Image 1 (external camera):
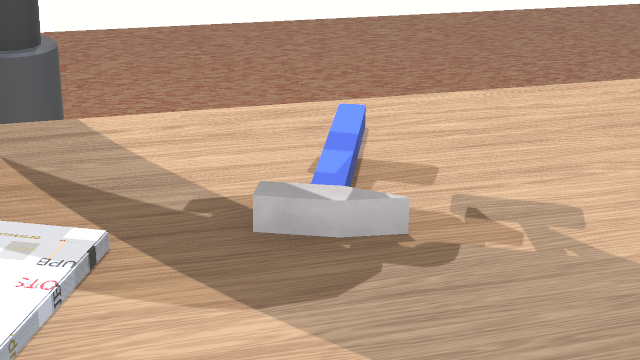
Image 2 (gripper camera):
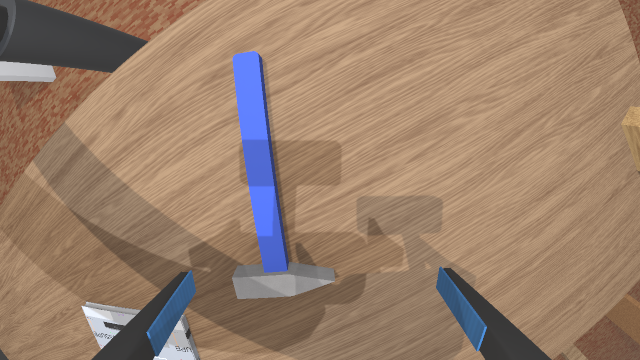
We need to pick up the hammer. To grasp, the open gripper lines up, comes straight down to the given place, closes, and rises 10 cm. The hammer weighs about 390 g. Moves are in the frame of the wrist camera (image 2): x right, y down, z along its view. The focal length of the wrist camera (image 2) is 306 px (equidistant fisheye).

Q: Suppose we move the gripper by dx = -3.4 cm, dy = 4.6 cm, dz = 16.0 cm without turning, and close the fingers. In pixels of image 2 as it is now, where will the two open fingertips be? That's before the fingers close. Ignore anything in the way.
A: (229, 272) and (337, 272)

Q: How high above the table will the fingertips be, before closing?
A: 1.2 cm

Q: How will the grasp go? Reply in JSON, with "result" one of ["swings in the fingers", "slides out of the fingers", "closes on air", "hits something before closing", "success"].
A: {"result": "success"}

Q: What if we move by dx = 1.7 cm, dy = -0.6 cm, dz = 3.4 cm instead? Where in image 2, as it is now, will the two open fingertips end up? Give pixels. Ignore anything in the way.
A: (248, 251) and (443, 245)

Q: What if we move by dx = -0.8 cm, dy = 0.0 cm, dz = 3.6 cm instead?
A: (206, 259) and (399, 258)
